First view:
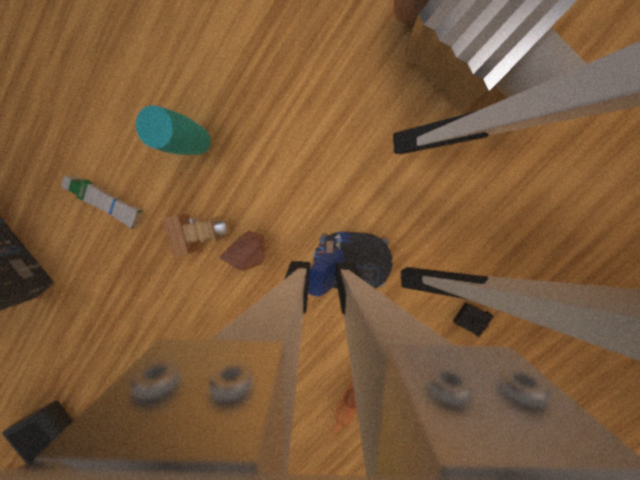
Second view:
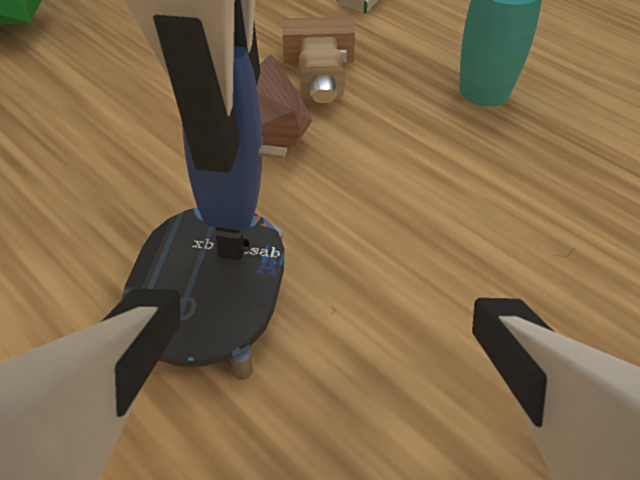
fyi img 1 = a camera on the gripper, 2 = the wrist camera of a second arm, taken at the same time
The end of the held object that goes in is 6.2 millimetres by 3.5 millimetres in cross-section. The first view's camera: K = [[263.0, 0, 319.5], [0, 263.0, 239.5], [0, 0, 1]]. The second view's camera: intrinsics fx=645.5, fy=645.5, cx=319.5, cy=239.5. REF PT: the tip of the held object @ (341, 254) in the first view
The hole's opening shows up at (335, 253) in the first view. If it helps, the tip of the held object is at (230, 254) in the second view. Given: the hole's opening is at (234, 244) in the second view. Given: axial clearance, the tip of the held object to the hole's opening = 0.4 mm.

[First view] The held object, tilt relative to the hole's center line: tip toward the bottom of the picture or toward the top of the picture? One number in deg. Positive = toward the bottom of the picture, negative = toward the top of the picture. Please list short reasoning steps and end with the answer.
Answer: Tip at (341, 254)
50 mm back along its center line: (318, 280)
If it were straight, that would be at (336, 283)
The difference has a component of 1.5 px toward the top of the picture
At about 2.21 px/mm, that's 1.5 / 2.21 = 0.7 mm
Its rear end leans asin(0.7 / 50) = 1° that way, so its tip points toward the bottom of the picture
Answer: 1
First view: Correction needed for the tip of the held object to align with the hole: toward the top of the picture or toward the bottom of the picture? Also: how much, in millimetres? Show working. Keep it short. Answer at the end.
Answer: Tip at (341, 254), hole at (335, 253)
Gap along the axis ≈ 0.4 mm
Pushed straight in, it lands at (341, 254)
Its miss has a component of 0.3 px toward the bottom of the picture
Scale that way ≈ 1.58 px/mm
Offset = 0.3 / 1.58 = 0.2 mm
Answer: Up, 0.2 mm
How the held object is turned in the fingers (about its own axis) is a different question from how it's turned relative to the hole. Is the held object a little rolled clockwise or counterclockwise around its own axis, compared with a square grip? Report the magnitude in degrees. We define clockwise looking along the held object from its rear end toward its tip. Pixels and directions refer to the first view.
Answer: Clockwise, 1 deg
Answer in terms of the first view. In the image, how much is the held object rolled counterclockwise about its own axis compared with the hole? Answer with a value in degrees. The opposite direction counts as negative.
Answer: -1
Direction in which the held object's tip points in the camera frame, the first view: [0.28, -0.18, 0.94]
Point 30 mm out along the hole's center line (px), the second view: (222, 155)
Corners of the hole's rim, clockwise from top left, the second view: (223, 236), (250, 239), (246, 252), (219, 249)
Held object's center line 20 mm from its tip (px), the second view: (226, 189)
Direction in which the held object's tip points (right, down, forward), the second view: [-0.04, 0.77, 0.64]
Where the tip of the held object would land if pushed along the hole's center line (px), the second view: (230, 255)
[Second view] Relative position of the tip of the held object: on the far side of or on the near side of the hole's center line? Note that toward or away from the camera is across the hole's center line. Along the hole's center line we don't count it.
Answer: Near side
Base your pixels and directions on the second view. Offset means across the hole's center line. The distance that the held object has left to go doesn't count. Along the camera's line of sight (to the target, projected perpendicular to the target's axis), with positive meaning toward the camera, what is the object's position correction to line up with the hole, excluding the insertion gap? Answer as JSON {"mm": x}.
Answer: {"mm": -3.5}
